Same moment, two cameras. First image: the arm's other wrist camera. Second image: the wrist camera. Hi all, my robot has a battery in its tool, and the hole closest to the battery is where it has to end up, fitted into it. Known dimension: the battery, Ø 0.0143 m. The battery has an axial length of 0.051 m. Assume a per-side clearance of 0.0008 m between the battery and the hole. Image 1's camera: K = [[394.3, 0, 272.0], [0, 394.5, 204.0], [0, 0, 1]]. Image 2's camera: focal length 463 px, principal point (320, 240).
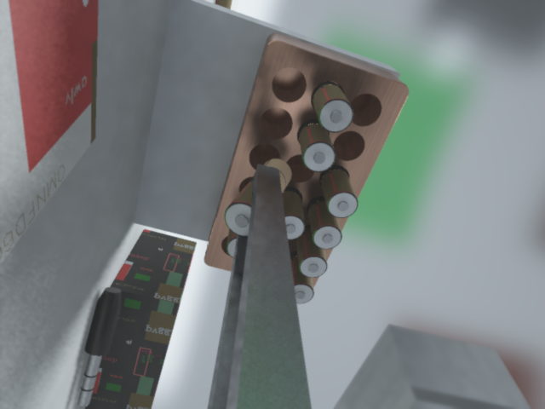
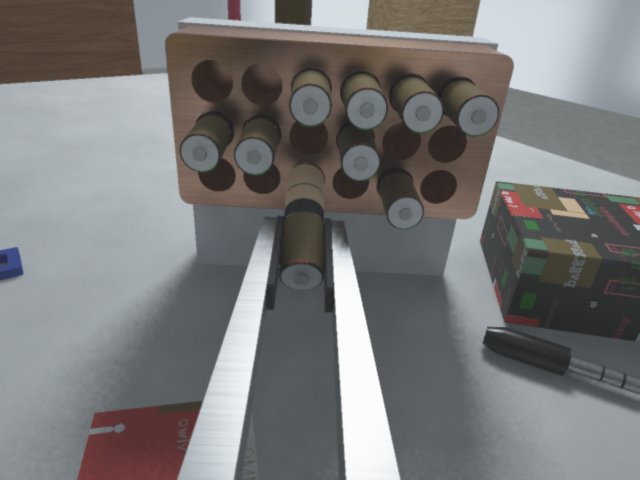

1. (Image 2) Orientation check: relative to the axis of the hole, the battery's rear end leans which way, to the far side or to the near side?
Far side
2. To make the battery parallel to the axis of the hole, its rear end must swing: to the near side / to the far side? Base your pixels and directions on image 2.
Near side
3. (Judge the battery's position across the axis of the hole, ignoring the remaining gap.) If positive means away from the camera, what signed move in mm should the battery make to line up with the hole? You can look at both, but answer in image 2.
+6.2 mm
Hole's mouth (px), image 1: (264, 158)
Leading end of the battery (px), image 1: (277, 172)
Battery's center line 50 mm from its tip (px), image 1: (242, 220)
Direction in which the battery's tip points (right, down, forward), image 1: [0.26, -0.41, 0.87]
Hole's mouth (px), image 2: (306, 179)
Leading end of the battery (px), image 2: (305, 178)
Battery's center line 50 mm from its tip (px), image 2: (301, 277)
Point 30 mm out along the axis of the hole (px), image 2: (304, 211)
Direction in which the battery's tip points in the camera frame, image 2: [0.01, -0.72, 0.69]
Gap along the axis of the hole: 13.6 mm
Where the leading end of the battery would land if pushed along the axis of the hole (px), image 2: (306, 165)
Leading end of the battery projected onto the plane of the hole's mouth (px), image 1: (276, 161)
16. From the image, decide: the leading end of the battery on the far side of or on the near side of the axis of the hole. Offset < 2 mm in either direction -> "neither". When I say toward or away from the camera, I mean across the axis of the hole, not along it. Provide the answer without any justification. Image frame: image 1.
neither
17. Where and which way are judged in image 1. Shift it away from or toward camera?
Toward
